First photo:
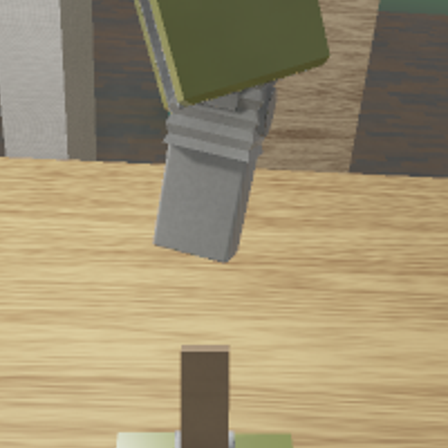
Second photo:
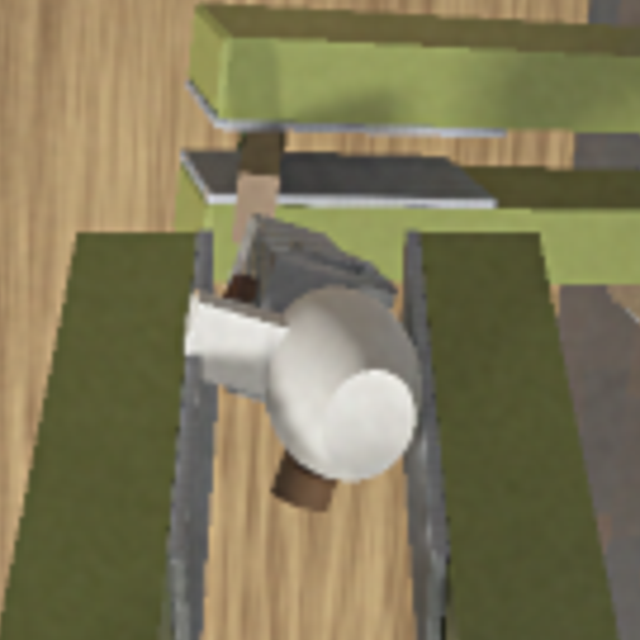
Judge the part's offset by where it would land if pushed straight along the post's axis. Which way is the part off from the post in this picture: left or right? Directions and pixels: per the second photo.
right

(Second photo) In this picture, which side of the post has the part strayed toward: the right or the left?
It has strayed toward the right.

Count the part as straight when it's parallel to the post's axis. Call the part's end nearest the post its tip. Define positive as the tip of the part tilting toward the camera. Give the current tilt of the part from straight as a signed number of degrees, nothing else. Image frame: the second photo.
-10

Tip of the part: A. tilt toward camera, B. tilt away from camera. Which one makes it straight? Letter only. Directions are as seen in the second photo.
A

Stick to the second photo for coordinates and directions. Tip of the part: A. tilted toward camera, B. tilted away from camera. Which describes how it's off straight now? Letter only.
B

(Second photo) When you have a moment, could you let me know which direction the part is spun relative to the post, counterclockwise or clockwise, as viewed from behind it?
Clockwise

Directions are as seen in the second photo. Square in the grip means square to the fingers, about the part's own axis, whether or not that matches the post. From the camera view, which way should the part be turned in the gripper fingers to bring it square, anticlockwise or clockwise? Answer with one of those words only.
anticlockwise

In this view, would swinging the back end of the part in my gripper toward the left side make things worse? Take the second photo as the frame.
No

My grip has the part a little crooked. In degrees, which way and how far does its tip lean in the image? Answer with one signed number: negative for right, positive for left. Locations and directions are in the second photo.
8°

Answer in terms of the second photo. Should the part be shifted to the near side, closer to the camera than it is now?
Yes

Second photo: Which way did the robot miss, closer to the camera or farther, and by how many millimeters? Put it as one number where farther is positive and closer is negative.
+2 mm
